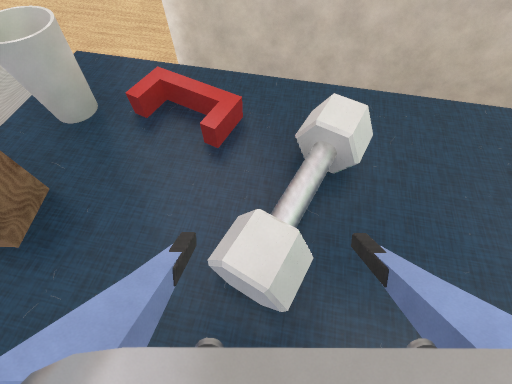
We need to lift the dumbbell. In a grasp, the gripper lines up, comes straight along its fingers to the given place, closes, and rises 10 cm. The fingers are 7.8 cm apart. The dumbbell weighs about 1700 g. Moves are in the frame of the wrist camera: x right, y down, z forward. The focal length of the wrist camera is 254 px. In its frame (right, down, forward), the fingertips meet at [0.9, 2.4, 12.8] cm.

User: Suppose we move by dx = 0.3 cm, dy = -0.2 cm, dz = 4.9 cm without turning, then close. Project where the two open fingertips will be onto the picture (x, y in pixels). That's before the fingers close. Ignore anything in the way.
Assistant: [217, 222] and [329, 223]

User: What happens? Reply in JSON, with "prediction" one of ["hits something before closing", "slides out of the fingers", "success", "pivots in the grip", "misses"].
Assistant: {"prediction": "slides out of the fingers"}

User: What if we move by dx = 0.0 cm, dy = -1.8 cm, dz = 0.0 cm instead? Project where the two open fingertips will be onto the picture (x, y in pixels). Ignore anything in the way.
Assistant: [196, 203] and [351, 204]

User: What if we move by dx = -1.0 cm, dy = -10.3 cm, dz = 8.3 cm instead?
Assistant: [208, 96] and [302, 97]

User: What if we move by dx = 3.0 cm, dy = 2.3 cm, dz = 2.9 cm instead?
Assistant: [256, 267] and [382, 267]

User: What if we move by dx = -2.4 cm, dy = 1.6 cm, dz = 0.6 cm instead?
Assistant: [154, 267] and [302, 267]
